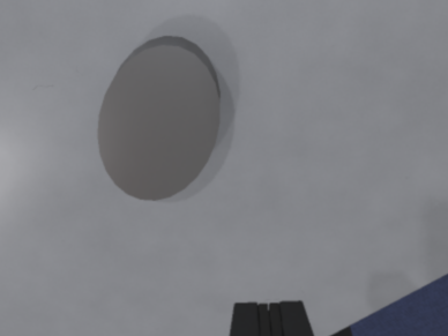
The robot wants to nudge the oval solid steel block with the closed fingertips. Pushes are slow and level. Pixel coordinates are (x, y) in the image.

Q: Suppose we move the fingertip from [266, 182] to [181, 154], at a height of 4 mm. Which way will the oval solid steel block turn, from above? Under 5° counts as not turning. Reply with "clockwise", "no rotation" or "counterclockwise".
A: clockwise
